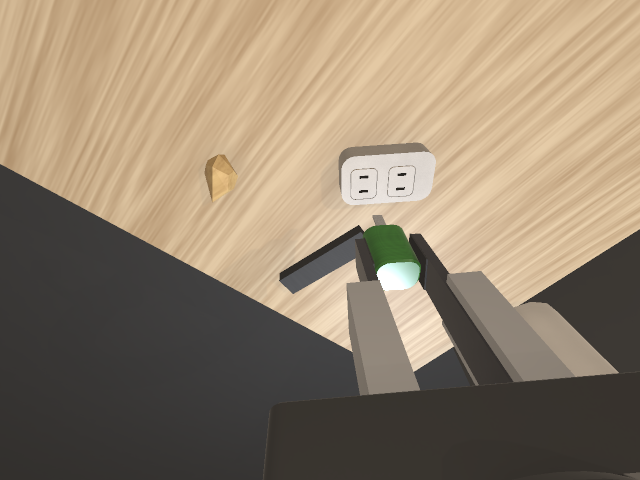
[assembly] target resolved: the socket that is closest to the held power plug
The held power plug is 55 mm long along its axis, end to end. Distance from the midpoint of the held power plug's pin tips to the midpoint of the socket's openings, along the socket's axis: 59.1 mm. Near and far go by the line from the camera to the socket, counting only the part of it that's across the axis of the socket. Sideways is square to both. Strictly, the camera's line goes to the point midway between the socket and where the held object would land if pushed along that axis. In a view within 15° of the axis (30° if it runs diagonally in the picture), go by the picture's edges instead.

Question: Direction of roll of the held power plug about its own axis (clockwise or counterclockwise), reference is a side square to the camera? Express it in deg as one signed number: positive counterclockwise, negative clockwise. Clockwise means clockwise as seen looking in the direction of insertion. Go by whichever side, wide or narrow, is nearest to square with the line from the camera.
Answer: -24
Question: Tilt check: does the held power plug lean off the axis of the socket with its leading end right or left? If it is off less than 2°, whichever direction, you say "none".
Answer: none
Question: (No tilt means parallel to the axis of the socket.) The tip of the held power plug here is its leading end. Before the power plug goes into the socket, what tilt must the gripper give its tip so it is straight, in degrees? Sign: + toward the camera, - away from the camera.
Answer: -2°
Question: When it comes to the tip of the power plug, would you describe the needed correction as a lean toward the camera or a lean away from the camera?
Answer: Away
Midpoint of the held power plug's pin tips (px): (376, 223)
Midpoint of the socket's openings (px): (363, 184)
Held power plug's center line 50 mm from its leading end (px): (395, 271)
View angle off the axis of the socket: 27°
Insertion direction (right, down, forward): [-0.04, -0.58, 0.81]
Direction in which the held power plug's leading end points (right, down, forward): [-0.07, -0.60, 0.80]
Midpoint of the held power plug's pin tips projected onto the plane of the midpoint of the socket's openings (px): (362, 186)
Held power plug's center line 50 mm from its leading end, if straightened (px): (392, 269)
